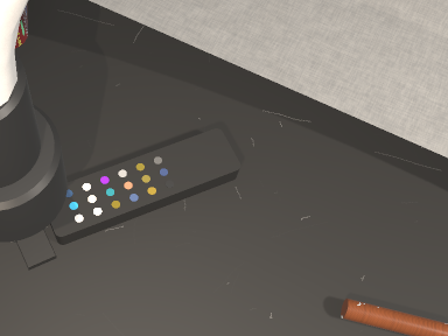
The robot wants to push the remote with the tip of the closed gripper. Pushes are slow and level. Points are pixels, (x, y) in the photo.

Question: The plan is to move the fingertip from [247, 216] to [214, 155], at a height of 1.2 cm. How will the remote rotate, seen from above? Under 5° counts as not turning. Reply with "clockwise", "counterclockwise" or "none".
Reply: counterclockwise
